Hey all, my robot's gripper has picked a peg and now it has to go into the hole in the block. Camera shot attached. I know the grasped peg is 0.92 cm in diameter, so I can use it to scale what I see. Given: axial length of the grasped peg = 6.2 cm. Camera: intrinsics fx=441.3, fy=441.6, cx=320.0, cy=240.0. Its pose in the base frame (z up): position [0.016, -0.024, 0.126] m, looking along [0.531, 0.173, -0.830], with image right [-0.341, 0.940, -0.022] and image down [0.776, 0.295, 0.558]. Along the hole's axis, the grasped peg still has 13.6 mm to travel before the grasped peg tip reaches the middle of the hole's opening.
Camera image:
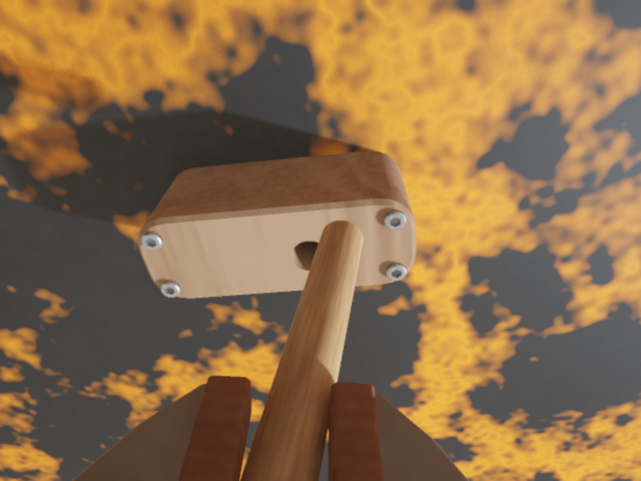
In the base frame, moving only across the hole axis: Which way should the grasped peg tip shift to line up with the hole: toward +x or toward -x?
+x

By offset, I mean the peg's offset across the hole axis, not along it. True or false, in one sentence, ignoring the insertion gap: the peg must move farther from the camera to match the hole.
True, it must move farther from the camera.

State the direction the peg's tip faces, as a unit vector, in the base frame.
[-0.06, 0.15, -0.99]

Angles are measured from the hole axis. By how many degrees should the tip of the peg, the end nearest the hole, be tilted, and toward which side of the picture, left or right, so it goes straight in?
9.2° to the left

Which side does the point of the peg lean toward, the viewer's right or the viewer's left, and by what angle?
The viewer's right, 9.2°

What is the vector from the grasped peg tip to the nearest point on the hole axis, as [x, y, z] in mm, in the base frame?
[16.6, -2.3, 0.0]

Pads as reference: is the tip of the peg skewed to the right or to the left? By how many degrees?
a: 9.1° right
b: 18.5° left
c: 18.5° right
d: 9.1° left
a

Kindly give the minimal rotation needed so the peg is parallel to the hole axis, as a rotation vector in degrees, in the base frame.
[-9, -3, 0]

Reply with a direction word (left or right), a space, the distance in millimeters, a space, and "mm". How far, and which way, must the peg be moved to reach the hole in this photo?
left 7.6 mm

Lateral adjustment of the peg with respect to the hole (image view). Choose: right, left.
Left

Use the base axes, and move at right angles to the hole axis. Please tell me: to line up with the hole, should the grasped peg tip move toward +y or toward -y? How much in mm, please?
-y, 2.3 mm
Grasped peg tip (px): (342, 238)
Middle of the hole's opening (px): (310, 256)
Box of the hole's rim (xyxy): [291, 240, 328, 270]
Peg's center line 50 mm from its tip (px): (286, 453)
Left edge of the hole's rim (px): (291, 255)
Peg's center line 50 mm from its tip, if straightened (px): (349, 458)
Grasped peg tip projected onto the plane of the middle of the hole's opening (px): (341, 207)
